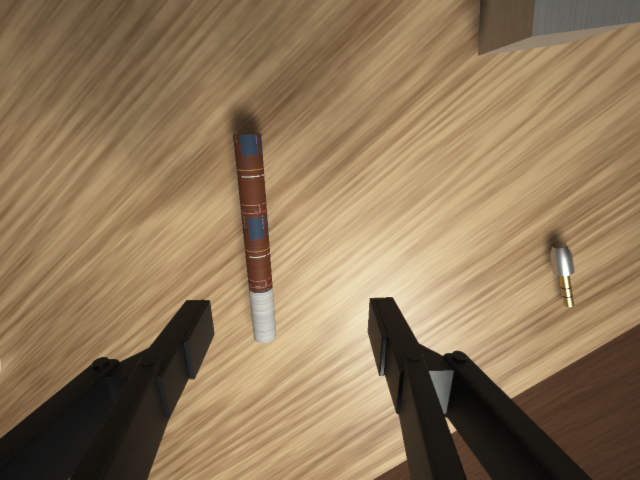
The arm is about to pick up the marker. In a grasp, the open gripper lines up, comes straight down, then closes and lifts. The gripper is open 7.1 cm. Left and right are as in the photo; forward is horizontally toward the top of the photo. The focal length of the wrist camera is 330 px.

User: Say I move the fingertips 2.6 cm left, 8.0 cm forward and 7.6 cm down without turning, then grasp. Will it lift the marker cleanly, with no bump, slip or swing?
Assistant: Yes

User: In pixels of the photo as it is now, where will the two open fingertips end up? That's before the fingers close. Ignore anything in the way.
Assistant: (187, 126) and (309, 126)

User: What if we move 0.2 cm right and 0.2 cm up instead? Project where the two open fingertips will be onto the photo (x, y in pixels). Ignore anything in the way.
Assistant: (215, 319) and (372, 317)

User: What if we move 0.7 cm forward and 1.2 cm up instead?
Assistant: (202, 320) and (373, 317)
